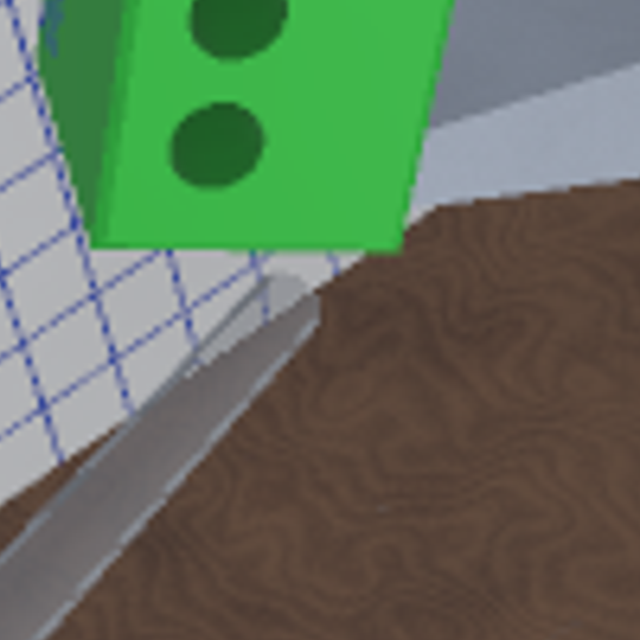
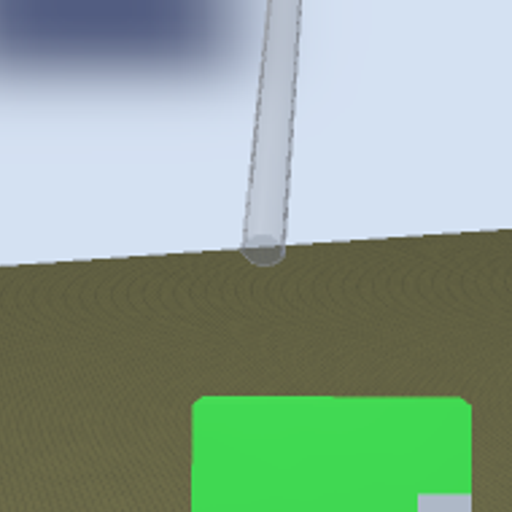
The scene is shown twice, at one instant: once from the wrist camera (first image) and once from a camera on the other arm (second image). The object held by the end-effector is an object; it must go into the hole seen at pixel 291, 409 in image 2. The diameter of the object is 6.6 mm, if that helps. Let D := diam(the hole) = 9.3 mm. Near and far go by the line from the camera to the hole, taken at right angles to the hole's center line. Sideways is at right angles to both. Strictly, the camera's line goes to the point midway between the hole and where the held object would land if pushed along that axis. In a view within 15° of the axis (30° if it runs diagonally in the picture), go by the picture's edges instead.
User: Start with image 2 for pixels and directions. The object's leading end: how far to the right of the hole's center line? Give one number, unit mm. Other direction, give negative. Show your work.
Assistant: Tip at (263, 250), hole at (291, 409)
Gap along the axis ≈ 23.7 mm
Pushed straight in, it lands at (261, 407)
Its miss has a component of 30.3 px left
Scale that way ≈ 6.73 px/mm
Offset = 30.3 / 6.73 = 4.5 mm
So: -4.5

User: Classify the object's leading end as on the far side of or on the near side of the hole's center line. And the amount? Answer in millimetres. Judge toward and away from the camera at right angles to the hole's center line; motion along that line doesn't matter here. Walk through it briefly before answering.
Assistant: Image 2: tip at (263, 250), hole at (291, 409)
Image 1: tip at (284, 306), hole at (216, 146)
Let g be the gap along the axis, d the offset away from image 2's camera, and s the offset to the right in image 2
s ≈ -4.5 mm
In image 2 it looks 23.8 mm out along the axis: 1.0 g - 0.09 d = 23.8
In image 1 it looks 0.1 mm across the axis (right is positive): -0.91 d + 0.42 s = 0.1
Solving: g = 23.6 mm, d = -2.2 mm
So: 2.2 mm to the near side

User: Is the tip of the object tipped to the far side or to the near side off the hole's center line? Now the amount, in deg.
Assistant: 32° to the near side

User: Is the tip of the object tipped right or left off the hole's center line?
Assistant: Left
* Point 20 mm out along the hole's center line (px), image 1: (257, 243)
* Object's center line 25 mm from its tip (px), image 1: (176, 425)
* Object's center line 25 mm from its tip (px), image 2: (272, 144)
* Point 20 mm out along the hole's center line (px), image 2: (292, 278)
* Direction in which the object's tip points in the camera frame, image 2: [-0.04, 0.79, -0.61]
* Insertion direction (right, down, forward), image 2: [-0.01, 1.00, -0.09]
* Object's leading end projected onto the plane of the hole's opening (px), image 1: (234, 187)
